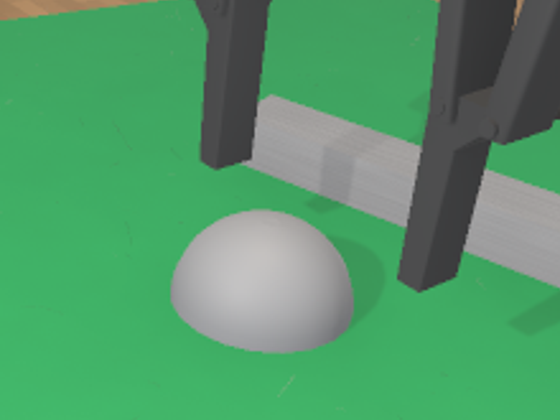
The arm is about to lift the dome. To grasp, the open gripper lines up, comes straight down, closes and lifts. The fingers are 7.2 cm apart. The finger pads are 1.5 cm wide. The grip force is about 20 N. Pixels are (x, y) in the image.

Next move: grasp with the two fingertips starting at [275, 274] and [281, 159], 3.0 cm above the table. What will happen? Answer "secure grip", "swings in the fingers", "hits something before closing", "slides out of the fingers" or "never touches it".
never touches it
